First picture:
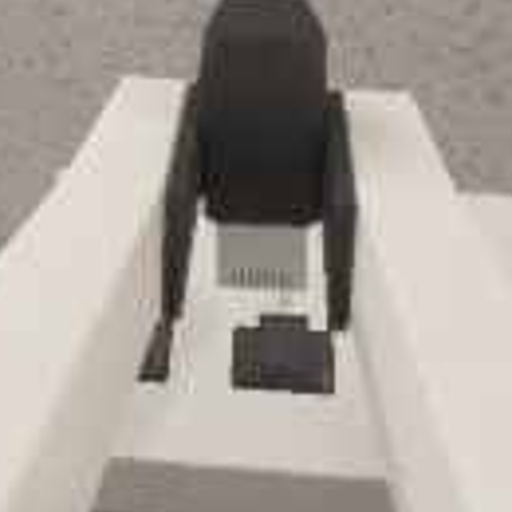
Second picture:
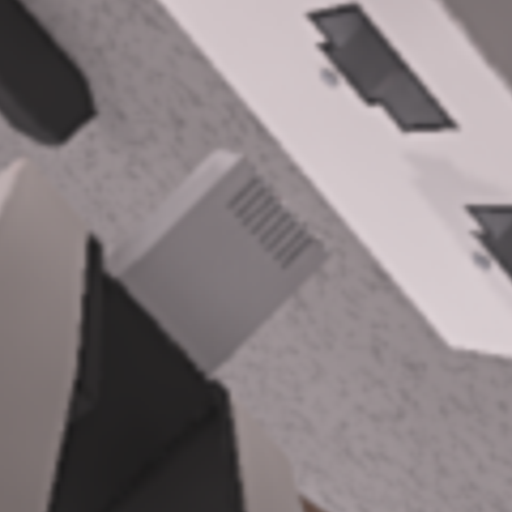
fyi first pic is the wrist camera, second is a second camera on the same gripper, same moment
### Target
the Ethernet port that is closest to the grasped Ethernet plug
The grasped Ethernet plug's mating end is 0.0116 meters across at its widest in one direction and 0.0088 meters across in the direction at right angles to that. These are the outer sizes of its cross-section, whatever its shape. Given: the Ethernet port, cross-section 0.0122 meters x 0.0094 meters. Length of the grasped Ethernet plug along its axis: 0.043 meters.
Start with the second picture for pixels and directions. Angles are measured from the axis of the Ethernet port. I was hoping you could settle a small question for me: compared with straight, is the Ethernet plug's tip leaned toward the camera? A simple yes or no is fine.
Yes

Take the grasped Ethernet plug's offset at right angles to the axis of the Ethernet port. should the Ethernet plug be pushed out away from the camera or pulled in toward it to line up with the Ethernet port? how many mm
pulled in toward the camera, 6.8 mm
